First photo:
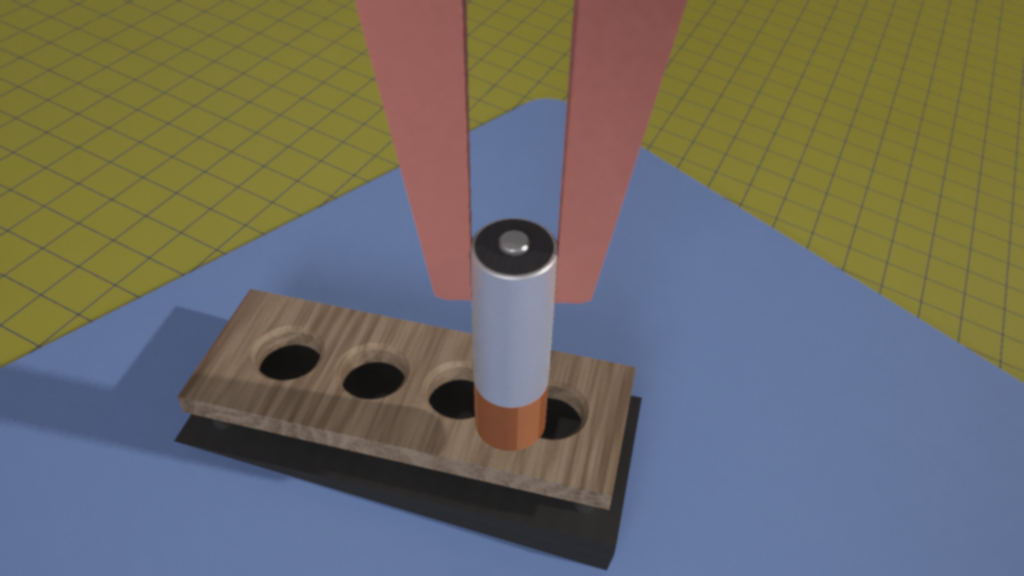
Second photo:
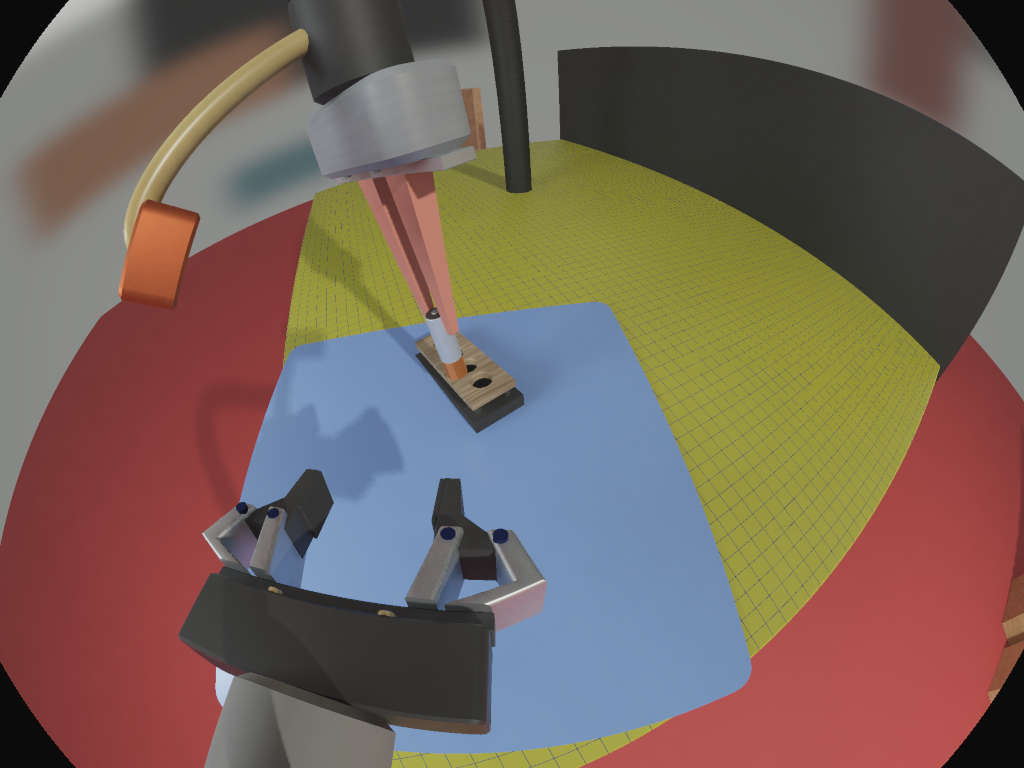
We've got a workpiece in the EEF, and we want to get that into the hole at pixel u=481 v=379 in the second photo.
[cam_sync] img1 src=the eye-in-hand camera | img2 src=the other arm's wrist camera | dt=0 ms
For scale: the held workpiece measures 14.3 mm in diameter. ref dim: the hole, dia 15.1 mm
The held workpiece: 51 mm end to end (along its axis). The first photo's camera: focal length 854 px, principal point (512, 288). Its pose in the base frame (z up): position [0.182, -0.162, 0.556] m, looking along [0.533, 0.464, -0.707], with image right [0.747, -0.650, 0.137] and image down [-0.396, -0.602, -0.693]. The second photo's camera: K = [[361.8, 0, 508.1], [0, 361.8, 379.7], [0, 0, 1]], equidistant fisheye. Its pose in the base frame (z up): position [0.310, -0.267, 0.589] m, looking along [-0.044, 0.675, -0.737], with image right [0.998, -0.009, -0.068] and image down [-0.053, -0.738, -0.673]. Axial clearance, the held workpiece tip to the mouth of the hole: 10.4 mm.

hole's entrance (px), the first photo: (550, 408)
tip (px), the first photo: (510, 422)
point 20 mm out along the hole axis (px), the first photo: (556, 348)
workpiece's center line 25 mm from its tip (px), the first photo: (511, 344)
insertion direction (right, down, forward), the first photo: [-0.03, 0.72, 0.70]
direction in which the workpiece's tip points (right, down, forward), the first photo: [-0.01, 0.68, 0.73]
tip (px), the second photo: (457, 373)
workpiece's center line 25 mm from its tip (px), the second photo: (447, 344)
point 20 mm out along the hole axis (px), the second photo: (476, 357)
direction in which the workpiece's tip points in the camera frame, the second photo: [0.18, 0.71, 0.68]
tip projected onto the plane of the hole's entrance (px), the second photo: (460, 384)
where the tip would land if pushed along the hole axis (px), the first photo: (508, 452)

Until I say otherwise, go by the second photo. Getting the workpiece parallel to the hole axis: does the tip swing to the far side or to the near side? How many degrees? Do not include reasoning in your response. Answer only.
1 degree to the near side

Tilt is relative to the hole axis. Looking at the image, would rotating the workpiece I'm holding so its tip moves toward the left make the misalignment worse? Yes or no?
No

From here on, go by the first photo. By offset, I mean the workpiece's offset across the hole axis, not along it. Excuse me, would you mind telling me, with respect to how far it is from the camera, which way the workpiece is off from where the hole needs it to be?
Too near the camera

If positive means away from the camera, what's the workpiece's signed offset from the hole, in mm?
-12 mm
